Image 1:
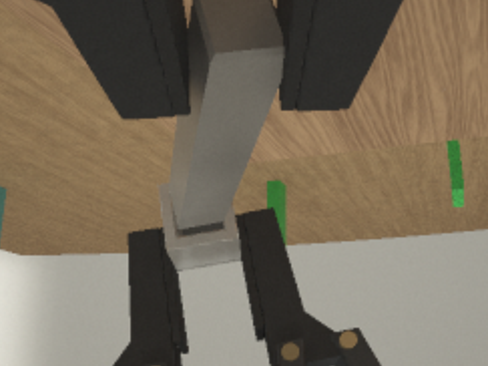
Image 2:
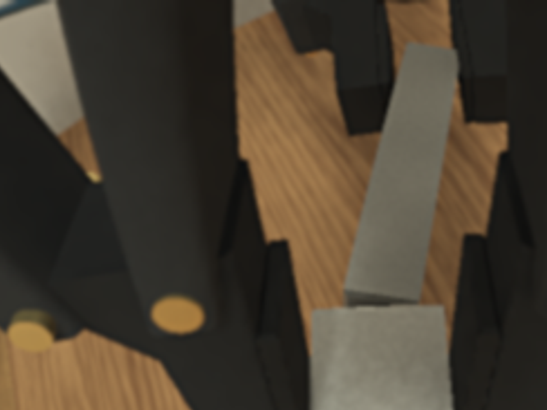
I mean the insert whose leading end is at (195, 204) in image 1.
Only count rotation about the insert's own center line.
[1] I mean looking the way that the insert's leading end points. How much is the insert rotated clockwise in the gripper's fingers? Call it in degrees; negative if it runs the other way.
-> -12
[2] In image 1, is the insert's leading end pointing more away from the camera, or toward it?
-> Away
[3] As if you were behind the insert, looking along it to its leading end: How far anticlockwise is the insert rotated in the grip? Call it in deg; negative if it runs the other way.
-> 12
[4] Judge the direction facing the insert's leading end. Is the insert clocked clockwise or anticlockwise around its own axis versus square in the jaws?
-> Clockwise
